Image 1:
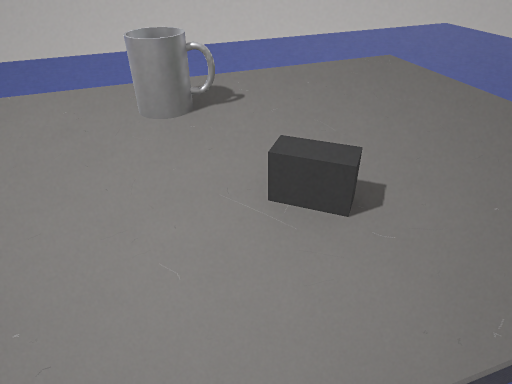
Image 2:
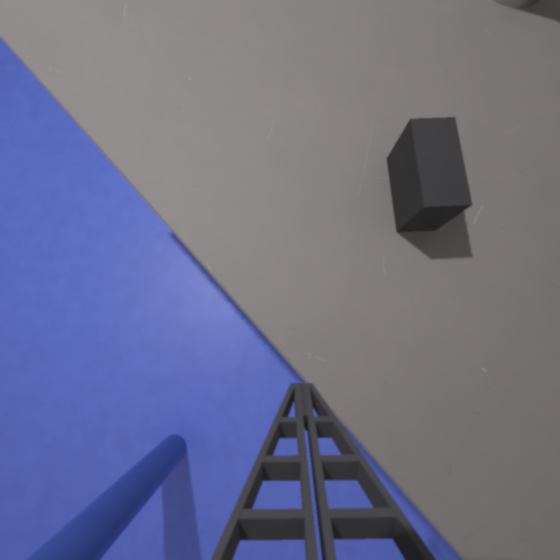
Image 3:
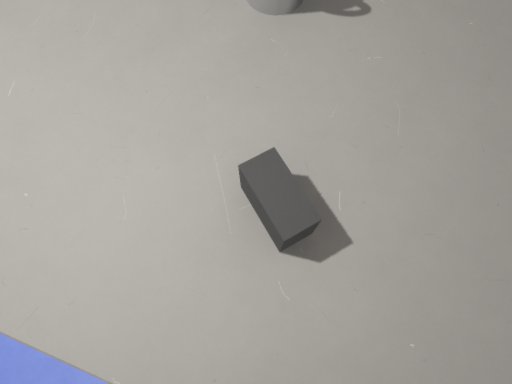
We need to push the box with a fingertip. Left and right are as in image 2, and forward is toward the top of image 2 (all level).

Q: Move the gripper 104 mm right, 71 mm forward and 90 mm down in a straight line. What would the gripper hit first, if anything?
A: Nothing
